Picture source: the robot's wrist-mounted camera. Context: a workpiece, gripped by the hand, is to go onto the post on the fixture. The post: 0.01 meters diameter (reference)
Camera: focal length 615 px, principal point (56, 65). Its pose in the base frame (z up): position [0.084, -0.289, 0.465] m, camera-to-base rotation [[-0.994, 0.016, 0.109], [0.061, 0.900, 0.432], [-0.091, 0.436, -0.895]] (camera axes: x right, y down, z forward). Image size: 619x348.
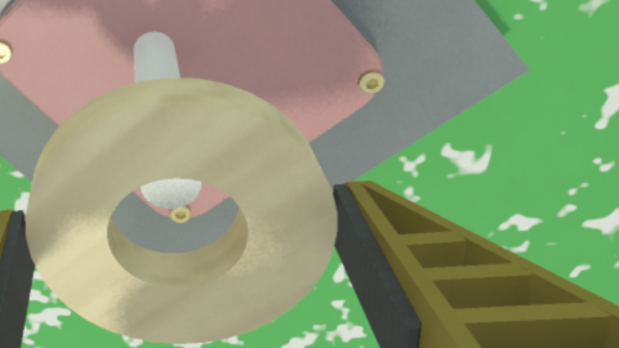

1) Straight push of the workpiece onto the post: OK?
Yes. It's lined up and straight, so slide it straight on.

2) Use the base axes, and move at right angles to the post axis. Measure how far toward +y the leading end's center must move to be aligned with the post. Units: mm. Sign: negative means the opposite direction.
1.2

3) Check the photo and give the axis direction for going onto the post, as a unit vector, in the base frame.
[0.00, 0.00, -1.00]

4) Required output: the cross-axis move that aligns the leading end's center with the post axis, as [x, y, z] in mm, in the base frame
[-0.2, 1.2, 0.0]

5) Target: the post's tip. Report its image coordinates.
(170, 184)

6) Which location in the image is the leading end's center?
(172, 203)

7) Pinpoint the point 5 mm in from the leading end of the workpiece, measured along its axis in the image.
(175, 224)

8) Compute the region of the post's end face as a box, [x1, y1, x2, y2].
[140, 160, 200, 208]

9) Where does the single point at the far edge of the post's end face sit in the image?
(173, 208)

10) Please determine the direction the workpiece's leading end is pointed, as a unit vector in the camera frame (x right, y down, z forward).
[0.09, -0.43, 0.90]

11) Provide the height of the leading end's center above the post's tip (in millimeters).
6.5 mm

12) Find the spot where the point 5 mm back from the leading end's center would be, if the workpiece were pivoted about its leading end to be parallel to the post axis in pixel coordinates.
(175, 224)

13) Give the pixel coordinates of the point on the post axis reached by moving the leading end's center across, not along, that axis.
(173, 209)

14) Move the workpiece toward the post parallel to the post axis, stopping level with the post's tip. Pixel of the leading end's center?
(169, 178)
